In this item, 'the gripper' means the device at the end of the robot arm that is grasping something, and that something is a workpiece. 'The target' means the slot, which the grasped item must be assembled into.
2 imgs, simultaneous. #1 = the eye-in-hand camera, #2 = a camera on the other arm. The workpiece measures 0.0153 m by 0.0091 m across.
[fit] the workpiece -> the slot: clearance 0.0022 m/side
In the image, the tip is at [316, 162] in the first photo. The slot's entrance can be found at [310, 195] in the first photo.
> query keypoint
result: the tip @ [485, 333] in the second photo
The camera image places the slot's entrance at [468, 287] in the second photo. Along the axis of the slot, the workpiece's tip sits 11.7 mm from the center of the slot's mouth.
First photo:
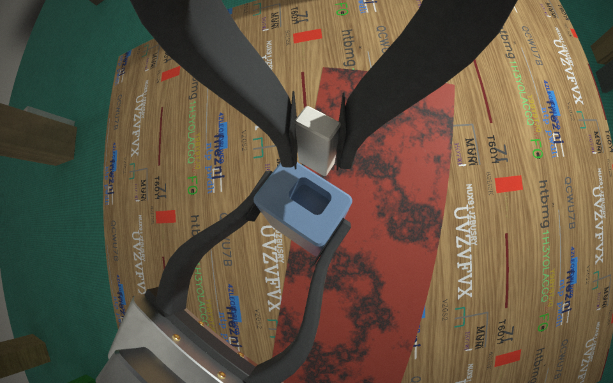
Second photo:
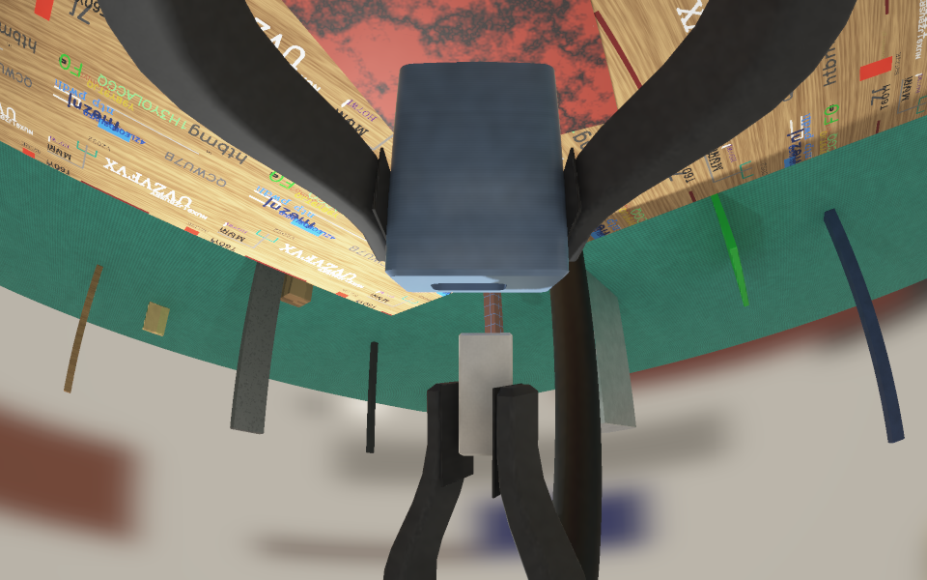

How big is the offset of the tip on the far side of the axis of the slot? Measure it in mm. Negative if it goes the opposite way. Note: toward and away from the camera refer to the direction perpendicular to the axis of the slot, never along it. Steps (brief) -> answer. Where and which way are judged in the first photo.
The first photo: tip at [316, 162], slot at [310, 195]
The second photo: tip at [485, 333], slot at [468, 287]
Let g be the gap along the axis, d the offset away from the first photo's camera, and s the offset to the right in the first photo
s ≈ 3.1 mm
In the first photo it looks 15.8 mm out along the axis: 0.3 g + 0.95 d - 0.04 s = 15.8
In the second photo it looks 13.4 mm out along the axis: 0.99 g + 0.12 d + 0.08 s = 13.4
Solving: g = 11.7 mm, d = 13.1 mm
So: 13.1
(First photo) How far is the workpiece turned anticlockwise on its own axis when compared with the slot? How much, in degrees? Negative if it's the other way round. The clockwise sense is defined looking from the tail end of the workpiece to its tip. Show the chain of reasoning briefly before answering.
Across its tip, its midline runs from [304, 155] to [329, 169]
Matched to the slot, that would run from [304, 154] to [328, 169]
So it's rolled about 2° anticlockwise
So: 2
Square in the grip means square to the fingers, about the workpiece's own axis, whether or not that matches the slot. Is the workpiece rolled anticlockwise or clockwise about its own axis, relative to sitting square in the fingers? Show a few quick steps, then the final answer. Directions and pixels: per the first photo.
Across its tip, its midline runs from [304, 155] to [329, 169]
Square in the fingers, that would run from [302, 161] to [331, 162]
So it's rolled about 30° clockwise
So: Clockwise
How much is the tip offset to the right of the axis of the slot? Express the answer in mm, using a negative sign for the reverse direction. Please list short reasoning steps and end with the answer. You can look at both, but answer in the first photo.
Tip at [316, 162], slot at [310, 195]
Gap along the axis ≈ 11.7 mm
Pushed straight in, it lands at [316, 171]
Its miss has a component of 6.3 px to the right
Scale that way ≈ 1.99 px/mm
Offset = 6.3 / 1.99 = 3.2 mm
So: 3.2
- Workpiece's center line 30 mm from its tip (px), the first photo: [317, 129]
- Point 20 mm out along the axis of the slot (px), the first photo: [309, 181]
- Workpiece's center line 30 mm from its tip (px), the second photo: [485, 434]
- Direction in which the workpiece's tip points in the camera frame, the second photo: [0.00, -0.99, 0.15]
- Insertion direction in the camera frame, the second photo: [0.00, -0.99, 0.15]
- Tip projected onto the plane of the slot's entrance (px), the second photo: [485, 293]
